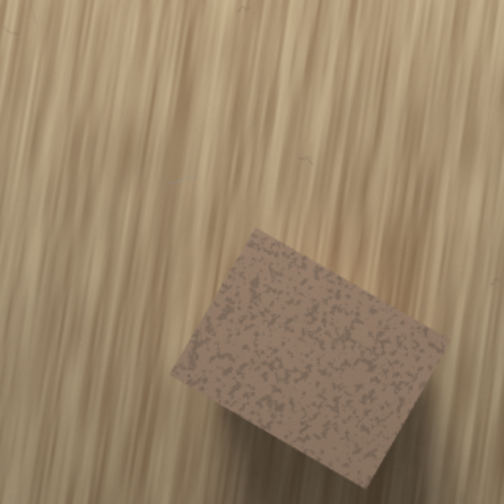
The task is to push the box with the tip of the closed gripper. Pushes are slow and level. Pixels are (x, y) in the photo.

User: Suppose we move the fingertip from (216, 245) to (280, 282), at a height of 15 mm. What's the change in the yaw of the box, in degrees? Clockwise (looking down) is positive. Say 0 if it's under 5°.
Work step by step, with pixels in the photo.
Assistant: In the photo, it goes mostly right.
The center of mass is at (314, 349). Projected to the push's height, it's at (316, 345).
The push's line passes above the center of mass.
Pushing right, above the center of mass, turns it clockwise.
Answer: 6
